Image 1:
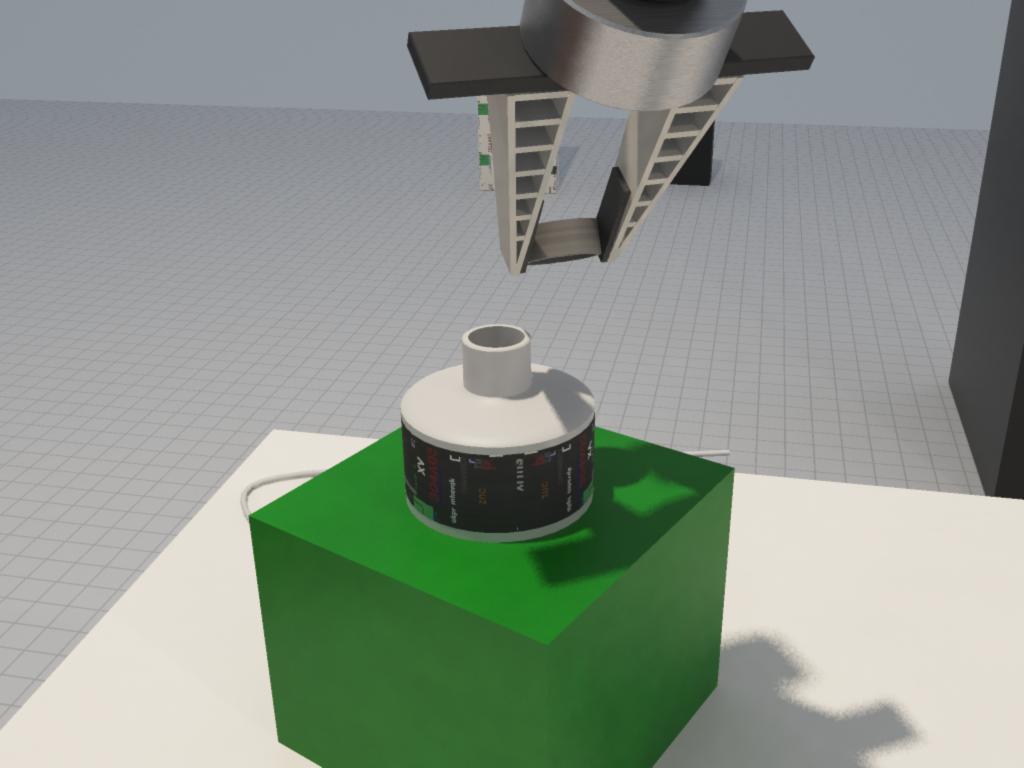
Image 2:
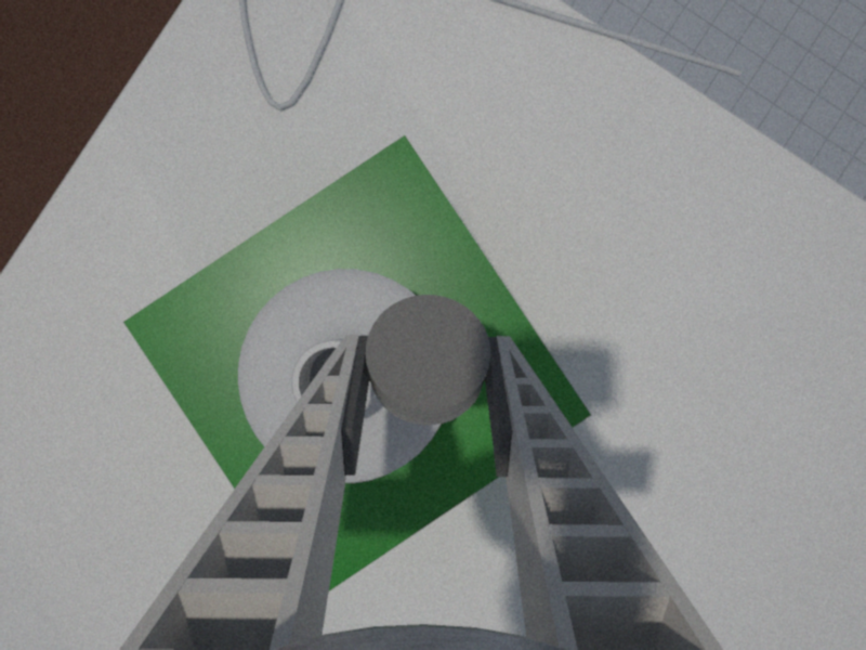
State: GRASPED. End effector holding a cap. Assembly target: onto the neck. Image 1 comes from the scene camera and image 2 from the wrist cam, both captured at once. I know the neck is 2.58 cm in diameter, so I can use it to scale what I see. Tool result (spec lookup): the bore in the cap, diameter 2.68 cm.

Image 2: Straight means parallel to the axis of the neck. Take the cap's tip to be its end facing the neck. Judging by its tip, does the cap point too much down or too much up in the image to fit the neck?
down

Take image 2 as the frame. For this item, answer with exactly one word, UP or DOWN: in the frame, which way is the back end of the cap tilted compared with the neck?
UP

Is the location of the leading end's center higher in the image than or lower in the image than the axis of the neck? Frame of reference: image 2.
higher

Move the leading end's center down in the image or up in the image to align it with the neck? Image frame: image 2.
down

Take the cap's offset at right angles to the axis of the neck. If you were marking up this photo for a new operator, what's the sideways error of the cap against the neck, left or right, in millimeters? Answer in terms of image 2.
Right, 28.3 mm

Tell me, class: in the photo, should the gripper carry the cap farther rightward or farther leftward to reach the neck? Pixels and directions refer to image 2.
It should carry it farther leftward.
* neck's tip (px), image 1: (496, 336)
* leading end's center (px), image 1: (560, 259)
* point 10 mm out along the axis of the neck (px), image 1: (495, 311)
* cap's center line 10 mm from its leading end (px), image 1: (557, 232)
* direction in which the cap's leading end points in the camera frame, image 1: [0.13, 0.99, 0.02]
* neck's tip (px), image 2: (333, 382)
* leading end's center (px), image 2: (426, 368)
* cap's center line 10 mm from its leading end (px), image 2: (427, 354)
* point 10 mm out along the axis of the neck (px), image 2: (328, 385)
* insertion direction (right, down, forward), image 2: [-0.01, 0.01, 1.00]
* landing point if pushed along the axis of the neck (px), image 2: (427, 363)
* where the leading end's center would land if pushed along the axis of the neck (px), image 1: (560, 320)

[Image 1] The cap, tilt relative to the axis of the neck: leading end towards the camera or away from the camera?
towards

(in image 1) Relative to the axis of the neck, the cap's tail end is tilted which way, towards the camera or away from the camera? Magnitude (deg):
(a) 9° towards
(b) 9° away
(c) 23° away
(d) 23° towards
c
